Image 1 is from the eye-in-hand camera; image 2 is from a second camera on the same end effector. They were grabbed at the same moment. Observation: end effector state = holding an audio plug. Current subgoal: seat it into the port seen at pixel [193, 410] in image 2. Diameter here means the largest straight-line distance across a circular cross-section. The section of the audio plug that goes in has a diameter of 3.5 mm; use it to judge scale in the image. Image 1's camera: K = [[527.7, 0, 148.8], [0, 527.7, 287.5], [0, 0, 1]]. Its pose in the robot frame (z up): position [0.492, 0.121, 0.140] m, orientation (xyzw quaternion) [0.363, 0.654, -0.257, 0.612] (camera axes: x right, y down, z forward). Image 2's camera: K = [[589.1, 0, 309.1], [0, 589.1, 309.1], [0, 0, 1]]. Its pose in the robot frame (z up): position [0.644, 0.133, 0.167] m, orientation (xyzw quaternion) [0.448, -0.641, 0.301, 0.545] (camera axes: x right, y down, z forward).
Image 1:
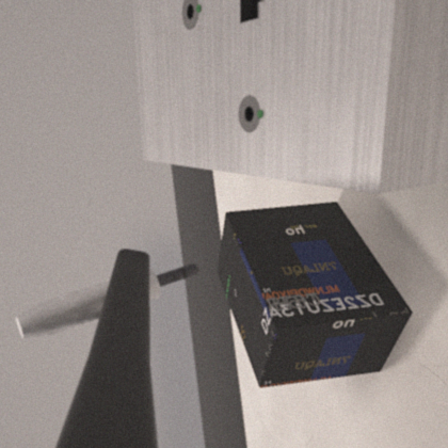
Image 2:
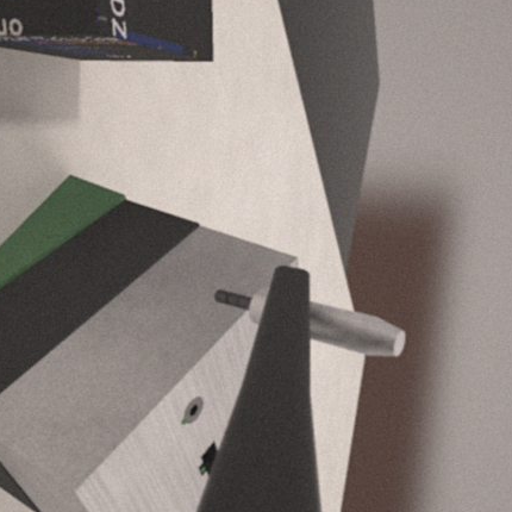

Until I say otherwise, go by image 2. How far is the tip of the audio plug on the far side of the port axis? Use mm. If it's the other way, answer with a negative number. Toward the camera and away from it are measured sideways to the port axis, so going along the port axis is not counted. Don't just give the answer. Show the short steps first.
Image 2: tip at [217, 295], port at [193, 410]
Image 1: tip at [195, 268], port at [249, 114]
Let g be the gap along the axis, d the offset away from image 2's camera, and s the offset downward in image 2
s ≈ -32.1 mm
In image 2 it looks -8.8 mm out along the axis: 0.85 g + 0.52 d + 0.05 s = -8.8
In image 1 it looks 41.1 mm across the axis (down is positive): -0.88 d - 0.48 s = 41.1
Solving: g = 9.4 mm, d = -29.2 mm
Answer: -29.2
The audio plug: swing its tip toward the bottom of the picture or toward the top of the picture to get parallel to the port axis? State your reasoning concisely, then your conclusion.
Tip at [217, 295]
50 mm back along its center line: [390, 341]
If it were straight, that would be at [389, 361]
The difference has a component of 17.4 px toward the top of the picture
At about 4.42 px/mm, that's 17.4 / 4.42 = 3.9 mm
Its back end leans asin(3.9 / 50) = 4° that way, so its tip points toward the bottom of the picture
Answer: Up
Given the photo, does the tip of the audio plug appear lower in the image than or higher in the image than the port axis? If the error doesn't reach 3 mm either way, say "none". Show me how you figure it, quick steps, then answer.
Tip at [217, 295], port at [193, 410]
Gap along the axis ≈ 9.6 mm
Pushed straight in, it lands at [189, 284]
Its miss has a component of 112.5 px toward the top of the picture
Scale that way ≈ 3.51 px/mm
Offset = 112.5 / 3.51 = 32.1 mm
Answer: Higher
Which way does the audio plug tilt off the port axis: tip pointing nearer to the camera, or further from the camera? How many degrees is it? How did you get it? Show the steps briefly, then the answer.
Tip at [217, 295]
50 mm back along its center line: [390, 341]
If it were straight, that would be at [389, 361]
The difference has a component of 5.8 px nearer to the camera
At about 1.44 px/mm, that's 5.8 / 1.44 = 4.0 mm
Its back end leans asin(4.0 / 50) = 5° that way, so its tip points further from the camera
Answer: 5 deg further
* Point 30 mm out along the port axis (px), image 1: [141, 123]
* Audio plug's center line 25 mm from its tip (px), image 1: [116, 294]
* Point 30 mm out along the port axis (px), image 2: [274, 451]
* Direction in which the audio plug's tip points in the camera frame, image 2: [-0.85, -0.22, 0.49]
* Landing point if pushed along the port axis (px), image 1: [223, 262]
